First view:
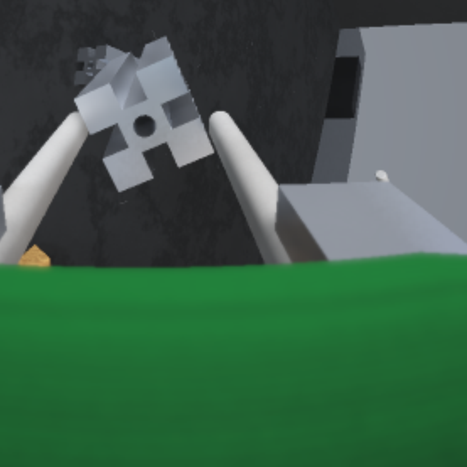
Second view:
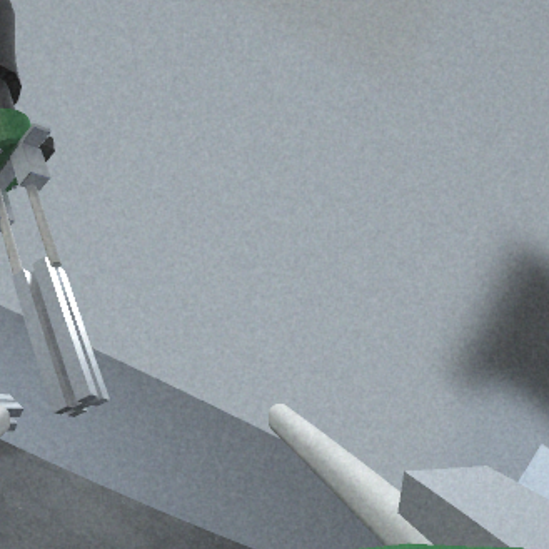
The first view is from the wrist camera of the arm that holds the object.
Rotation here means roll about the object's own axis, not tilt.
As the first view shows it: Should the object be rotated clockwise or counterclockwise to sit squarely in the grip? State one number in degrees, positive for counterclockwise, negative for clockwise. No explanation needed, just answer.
-23
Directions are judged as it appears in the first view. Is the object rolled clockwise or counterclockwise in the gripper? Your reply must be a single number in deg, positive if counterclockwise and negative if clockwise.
23
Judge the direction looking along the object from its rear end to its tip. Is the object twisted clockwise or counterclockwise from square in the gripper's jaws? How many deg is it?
counterclockwise, 23 deg
